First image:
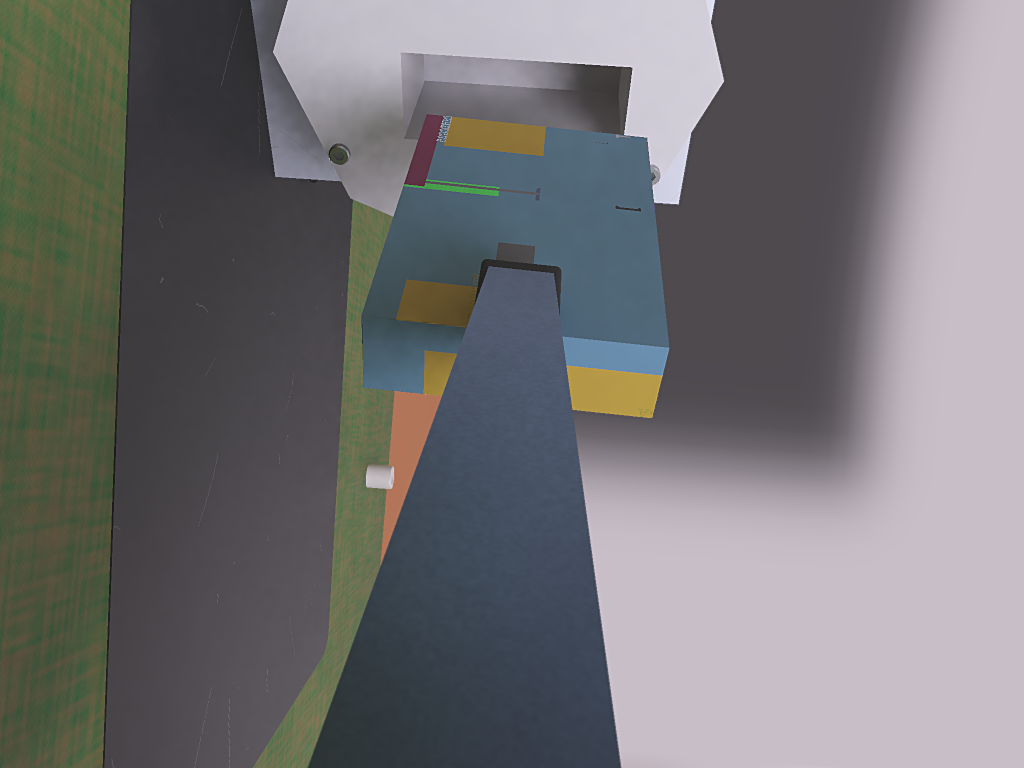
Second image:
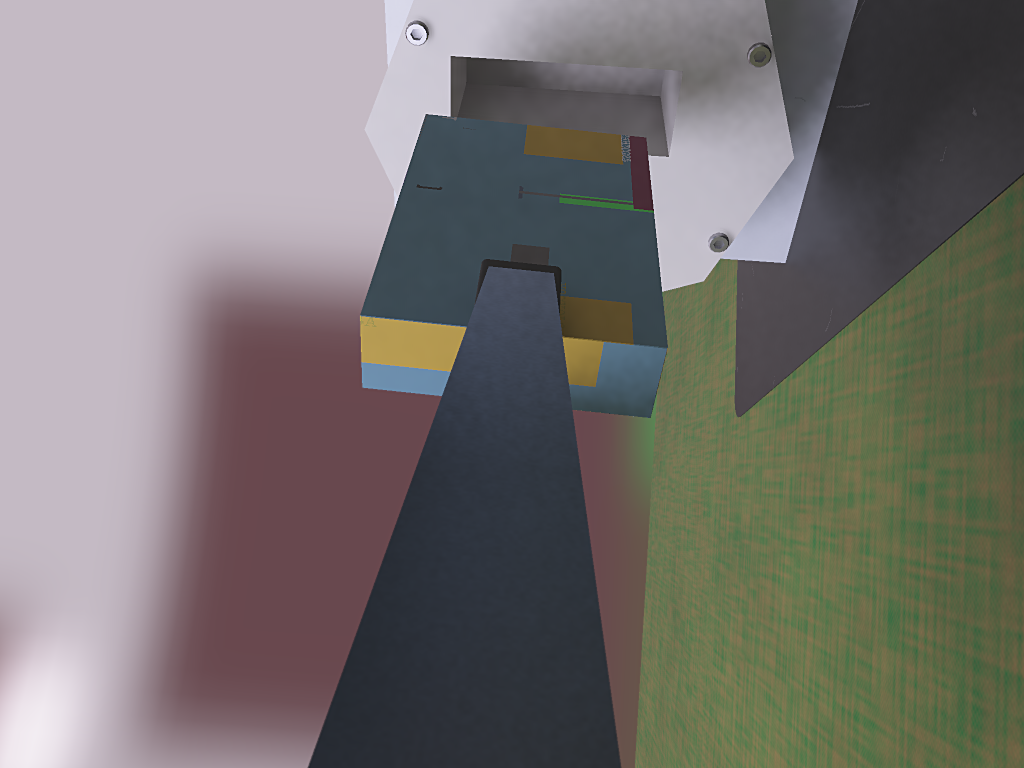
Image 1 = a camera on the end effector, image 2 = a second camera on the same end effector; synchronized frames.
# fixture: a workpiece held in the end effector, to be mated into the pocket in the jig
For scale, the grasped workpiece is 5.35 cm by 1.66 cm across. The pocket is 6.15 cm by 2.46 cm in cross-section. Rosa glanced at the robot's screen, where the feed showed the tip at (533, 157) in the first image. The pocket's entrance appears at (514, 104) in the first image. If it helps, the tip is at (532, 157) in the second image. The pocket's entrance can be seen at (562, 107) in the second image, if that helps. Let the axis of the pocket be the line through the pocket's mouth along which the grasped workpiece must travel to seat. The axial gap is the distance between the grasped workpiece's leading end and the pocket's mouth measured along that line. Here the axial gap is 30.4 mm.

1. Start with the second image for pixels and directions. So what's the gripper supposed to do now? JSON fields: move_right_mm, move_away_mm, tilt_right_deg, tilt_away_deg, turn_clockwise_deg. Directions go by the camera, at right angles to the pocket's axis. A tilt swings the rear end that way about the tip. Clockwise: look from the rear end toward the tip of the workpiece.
{"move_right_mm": 6.7, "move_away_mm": 0.0, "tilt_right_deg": 0, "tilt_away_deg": 0, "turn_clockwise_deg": -2}
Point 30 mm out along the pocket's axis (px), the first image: (506, 154)
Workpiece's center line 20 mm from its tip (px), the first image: (529, 196)
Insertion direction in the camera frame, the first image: [0.07, -0.65, 0.76]
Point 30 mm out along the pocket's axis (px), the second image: (560, 158)
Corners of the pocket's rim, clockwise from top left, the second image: (450, 55), (683, 70), (669, 156), (450, 142)
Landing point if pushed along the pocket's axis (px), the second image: (538, 106)
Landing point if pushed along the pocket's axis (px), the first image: (539, 106)
